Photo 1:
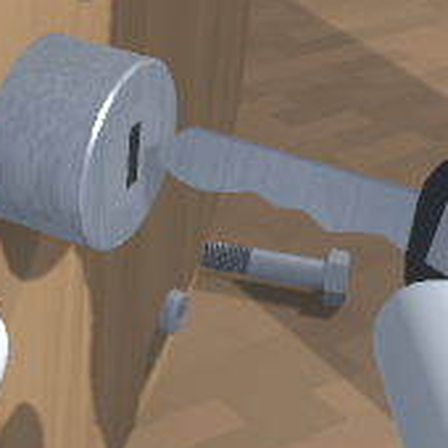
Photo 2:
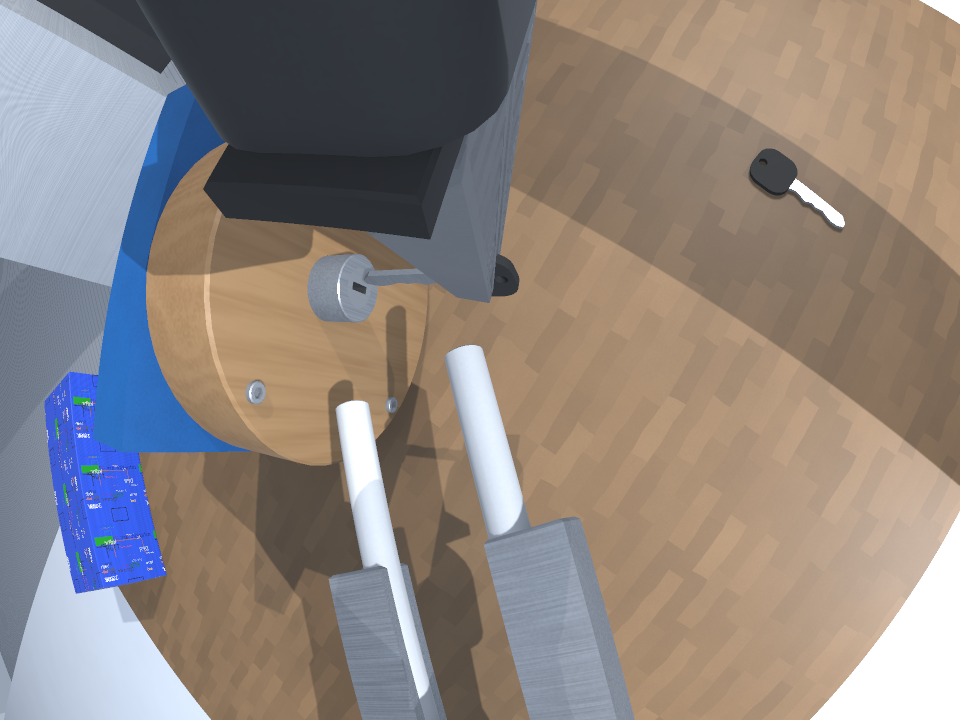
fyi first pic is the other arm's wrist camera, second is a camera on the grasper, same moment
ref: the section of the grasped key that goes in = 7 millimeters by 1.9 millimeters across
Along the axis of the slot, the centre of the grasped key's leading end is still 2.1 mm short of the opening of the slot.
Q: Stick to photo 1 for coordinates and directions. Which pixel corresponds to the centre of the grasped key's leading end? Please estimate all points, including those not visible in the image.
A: (161, 150)
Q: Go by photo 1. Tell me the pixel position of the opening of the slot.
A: (133, 155)
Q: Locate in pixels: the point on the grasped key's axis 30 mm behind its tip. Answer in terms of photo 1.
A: (419, 227)
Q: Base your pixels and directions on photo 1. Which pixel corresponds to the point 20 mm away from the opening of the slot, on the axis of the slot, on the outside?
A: (299, 204)
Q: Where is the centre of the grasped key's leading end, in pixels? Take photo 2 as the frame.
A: (366, 279)
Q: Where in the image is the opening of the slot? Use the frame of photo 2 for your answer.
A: (359, 288)
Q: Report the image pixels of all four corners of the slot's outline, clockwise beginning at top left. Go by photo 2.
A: (353, 281), (366, 287), (365, 294), (352, 289)
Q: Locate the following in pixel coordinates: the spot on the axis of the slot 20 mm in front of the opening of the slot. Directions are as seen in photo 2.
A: (413, 287)
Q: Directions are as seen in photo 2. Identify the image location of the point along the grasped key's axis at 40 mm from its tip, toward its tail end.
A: (483, 275)
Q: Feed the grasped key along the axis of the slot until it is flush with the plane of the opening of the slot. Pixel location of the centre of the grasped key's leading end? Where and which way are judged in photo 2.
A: (360, 279)
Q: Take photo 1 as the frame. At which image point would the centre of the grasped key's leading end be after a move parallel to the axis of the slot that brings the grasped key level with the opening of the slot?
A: (145, 145)
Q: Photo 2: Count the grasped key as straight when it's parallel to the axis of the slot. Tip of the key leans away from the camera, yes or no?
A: No
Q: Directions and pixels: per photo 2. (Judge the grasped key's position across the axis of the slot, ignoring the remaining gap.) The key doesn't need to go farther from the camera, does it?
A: No, it doesn't.
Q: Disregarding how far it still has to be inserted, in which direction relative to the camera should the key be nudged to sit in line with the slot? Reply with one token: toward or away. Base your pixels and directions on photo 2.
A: toward
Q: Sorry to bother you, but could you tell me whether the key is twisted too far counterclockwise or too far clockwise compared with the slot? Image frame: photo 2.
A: Clockwise
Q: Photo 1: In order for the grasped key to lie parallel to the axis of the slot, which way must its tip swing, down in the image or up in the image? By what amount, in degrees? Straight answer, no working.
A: 0 deg
